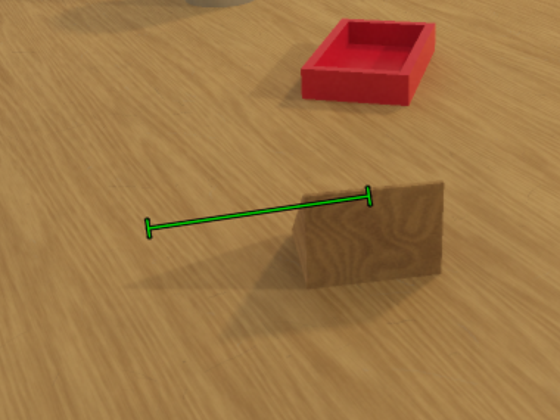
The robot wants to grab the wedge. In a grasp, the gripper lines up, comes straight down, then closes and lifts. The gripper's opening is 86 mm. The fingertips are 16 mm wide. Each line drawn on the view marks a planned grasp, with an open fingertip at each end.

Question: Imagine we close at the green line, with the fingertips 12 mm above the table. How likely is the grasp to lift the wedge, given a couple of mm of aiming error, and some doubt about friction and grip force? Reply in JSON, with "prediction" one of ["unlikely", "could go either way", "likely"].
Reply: {"prediction": "unlikely"}
